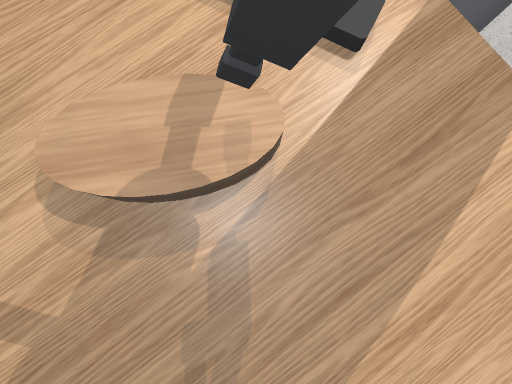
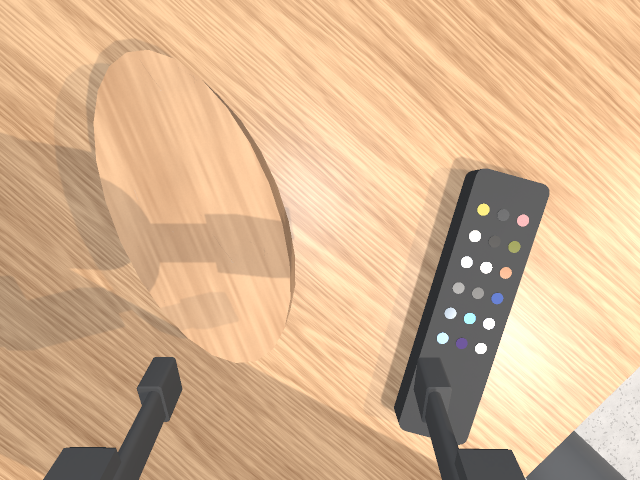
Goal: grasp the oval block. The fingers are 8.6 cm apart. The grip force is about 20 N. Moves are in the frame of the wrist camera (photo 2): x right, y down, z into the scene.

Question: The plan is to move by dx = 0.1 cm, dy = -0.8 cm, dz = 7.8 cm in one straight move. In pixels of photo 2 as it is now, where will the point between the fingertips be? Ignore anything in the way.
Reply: [307, 311]

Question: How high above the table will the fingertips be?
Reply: 3.1 cm

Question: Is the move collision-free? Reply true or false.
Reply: false

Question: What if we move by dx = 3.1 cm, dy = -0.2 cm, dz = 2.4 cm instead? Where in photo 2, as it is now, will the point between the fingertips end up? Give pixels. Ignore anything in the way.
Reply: [373, 349]

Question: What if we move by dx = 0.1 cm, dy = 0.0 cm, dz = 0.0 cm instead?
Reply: [299, 373]
